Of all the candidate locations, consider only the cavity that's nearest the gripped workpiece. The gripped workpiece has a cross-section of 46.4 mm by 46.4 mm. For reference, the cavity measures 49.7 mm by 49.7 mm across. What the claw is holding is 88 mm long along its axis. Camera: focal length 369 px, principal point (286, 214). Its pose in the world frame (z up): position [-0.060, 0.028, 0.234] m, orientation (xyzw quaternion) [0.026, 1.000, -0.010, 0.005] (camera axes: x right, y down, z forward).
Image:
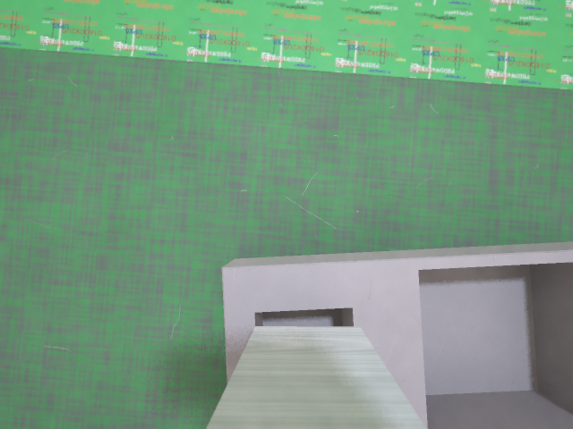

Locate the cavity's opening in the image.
(306, 359)
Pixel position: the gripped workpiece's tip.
(307, 379)
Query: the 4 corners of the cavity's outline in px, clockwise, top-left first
(254, 312), (352, 307), (358, 406), (259, 411)
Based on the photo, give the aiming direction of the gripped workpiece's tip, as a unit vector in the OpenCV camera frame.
[0.04, 0.05, 1.00]
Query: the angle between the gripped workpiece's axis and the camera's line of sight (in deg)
21 deg
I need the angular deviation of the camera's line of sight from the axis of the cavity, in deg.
20 deg
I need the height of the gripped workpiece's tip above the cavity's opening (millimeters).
23.5 mm
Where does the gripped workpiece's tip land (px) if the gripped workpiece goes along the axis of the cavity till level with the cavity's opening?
(305, 359)
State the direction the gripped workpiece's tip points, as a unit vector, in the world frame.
[-0.02, 0.03, -1.00]
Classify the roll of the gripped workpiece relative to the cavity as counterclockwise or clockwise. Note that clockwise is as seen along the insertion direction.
clockwise
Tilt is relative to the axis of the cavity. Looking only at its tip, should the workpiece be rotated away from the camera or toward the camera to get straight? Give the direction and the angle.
Toward the camera, 2°
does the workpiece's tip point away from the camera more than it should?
yes
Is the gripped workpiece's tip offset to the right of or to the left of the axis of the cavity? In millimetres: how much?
left, 0.3 mm
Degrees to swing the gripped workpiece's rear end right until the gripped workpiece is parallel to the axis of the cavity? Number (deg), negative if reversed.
1
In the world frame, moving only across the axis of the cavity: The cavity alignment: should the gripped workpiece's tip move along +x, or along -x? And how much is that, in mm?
-x, 0.3 mm
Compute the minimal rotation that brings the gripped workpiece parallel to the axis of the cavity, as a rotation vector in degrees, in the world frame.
[-2, -1, 0]
